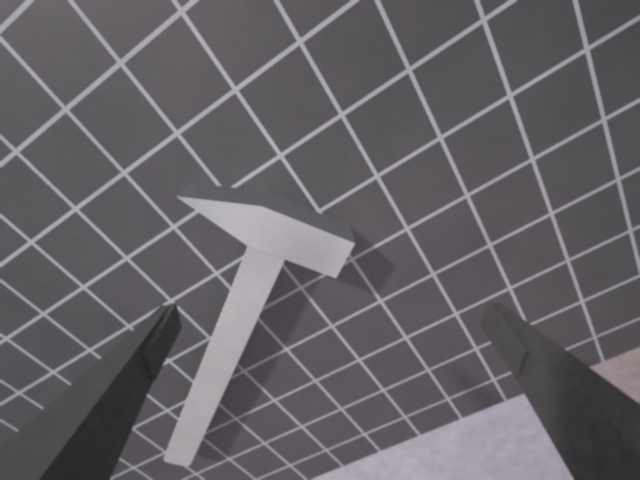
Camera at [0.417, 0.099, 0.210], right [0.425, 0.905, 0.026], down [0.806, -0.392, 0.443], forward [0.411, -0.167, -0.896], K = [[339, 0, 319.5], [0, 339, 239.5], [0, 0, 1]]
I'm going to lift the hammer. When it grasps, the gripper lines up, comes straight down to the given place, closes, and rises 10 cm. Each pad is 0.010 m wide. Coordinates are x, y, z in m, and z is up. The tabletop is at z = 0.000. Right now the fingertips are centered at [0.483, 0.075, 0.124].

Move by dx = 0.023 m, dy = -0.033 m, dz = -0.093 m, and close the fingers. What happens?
The fingers miss it, and close on air.

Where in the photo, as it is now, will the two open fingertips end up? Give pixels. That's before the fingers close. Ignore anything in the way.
[210, 263] and [370, 263]

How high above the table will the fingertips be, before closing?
0.031 m
